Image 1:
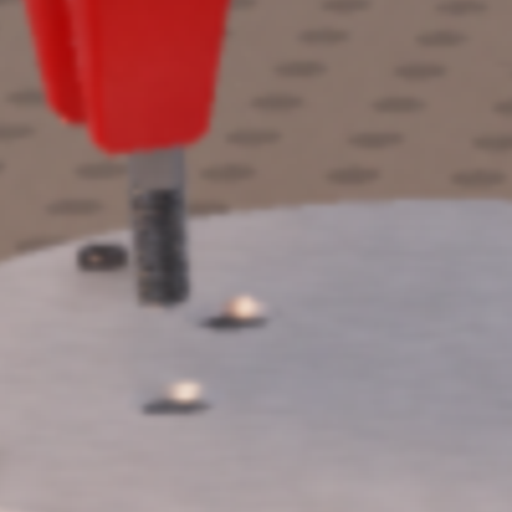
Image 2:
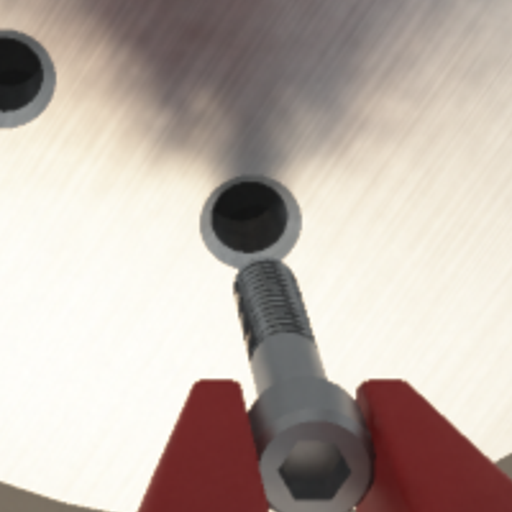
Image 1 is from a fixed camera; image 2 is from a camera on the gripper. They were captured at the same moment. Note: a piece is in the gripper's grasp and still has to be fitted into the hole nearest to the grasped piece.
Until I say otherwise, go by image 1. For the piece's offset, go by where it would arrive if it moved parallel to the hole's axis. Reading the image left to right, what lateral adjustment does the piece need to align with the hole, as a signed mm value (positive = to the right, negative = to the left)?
+0.6 mm
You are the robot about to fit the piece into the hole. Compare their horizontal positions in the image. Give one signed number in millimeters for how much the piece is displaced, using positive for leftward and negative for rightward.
+0.6 mm
